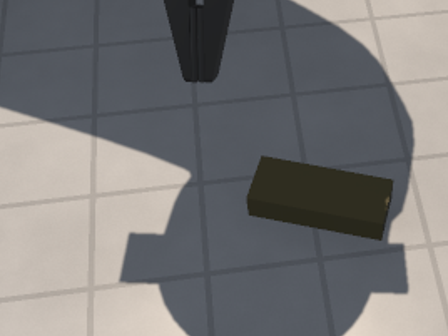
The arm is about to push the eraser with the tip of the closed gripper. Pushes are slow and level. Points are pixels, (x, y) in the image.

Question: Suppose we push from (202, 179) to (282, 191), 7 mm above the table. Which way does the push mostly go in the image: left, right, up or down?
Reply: right

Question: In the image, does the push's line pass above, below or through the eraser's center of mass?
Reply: Through it

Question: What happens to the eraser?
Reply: It slides along with almost no turn.
